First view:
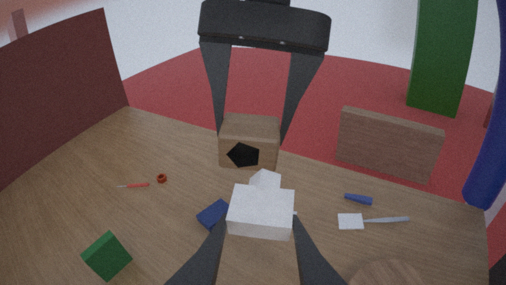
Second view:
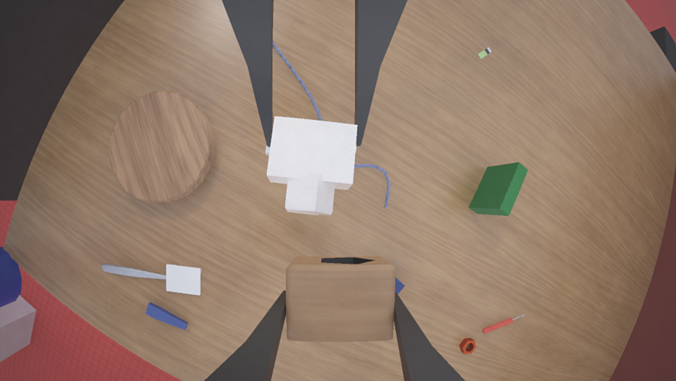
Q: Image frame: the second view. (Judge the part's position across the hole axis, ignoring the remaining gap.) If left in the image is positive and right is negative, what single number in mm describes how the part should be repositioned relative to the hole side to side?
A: -21.3 mm
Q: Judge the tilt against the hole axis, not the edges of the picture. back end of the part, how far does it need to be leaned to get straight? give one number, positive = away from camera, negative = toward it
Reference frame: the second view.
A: -4°
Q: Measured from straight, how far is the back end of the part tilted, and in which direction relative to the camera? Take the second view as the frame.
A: 4°, away from the camera
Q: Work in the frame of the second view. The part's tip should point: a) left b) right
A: b
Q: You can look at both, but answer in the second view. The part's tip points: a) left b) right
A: a
